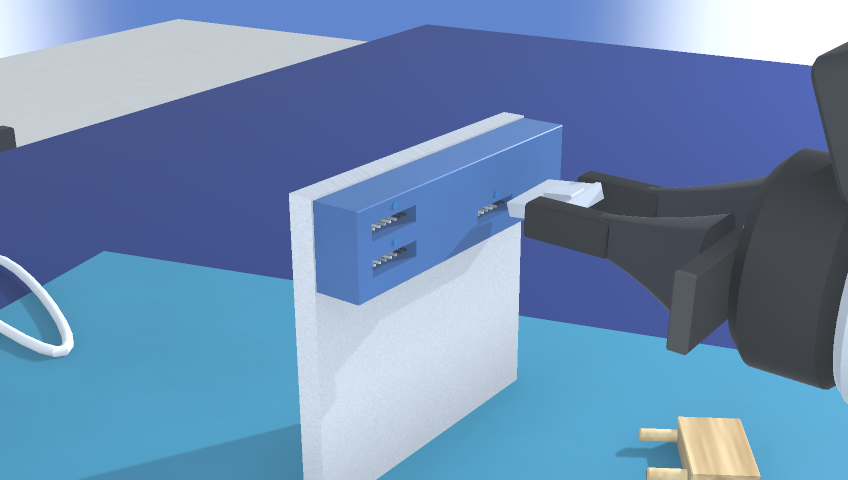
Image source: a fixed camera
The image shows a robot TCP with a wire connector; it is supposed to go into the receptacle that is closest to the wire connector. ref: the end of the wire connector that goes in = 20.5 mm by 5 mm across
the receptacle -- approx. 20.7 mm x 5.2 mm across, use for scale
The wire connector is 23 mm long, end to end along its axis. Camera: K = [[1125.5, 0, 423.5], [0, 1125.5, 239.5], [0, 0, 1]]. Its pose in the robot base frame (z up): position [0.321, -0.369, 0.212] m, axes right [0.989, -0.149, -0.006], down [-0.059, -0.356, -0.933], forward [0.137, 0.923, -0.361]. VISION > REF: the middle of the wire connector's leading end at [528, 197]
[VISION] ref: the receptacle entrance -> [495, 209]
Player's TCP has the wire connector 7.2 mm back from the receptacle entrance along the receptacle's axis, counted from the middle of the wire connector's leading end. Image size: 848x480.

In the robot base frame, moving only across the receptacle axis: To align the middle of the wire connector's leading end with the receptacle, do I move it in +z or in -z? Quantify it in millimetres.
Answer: -z, 3.1 mm
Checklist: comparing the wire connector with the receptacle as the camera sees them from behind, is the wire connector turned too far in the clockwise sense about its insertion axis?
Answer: No
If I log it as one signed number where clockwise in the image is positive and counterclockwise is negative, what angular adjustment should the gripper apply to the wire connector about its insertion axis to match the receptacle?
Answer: 9°
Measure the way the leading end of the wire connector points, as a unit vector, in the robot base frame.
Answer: [-0.53, 0.83, -0.17]
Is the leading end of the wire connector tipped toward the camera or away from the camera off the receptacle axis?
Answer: Away
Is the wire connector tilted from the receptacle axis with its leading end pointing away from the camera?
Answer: Yes
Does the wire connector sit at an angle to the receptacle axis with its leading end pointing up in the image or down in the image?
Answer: Down
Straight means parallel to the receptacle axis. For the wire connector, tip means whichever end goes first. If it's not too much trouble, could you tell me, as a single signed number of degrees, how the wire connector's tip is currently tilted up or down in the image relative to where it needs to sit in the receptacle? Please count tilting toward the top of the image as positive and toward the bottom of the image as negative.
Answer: -4°
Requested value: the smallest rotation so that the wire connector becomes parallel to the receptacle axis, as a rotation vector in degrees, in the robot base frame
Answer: [7, 7, 12]
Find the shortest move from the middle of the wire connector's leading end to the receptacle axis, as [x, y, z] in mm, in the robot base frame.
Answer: [-6.3, -6.2, -3.1]
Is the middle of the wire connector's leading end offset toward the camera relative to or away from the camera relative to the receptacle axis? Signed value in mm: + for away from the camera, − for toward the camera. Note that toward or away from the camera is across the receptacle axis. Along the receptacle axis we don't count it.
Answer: +7.0
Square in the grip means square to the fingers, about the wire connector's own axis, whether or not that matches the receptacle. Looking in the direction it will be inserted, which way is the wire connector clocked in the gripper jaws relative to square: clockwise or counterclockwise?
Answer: Counterclockwise
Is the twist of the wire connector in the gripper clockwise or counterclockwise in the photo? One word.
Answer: counterclockwise
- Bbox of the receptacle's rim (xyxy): [477, 193, 512, 225]
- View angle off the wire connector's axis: 46 deg
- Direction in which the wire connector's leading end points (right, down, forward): [-0.64, -0.11, 0.76]
